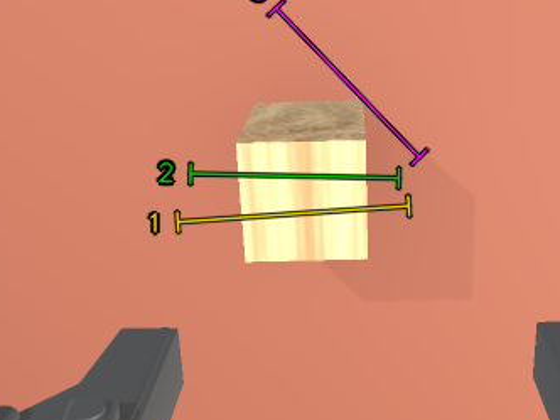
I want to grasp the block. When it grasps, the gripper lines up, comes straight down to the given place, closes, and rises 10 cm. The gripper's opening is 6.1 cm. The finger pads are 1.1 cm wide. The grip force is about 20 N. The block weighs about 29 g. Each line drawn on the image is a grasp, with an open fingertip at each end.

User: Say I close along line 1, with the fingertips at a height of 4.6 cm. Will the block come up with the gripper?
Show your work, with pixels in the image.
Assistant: Open fingertips: [177, 222] and [408, 206]
Way in: clear.
Between the pads: nothing. They close 0.3 cm short of it.
Answer: No.
